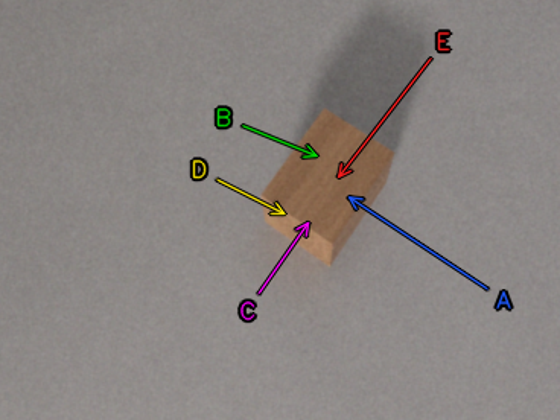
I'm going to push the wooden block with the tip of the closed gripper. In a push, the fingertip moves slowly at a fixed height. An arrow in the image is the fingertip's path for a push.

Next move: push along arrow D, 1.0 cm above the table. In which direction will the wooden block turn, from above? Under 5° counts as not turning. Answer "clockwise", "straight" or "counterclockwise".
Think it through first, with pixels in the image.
The push goes from [217, 179] to [284, 213].
In the image, it goes mostly right.
The center of mass is at [327, 188]. Projected to the push's height, it's at [326, 193].
The push's line passes below the center of mass.
Pushing right, below the center of mass, turns it counterclockwise.
Answer: counterclockwise
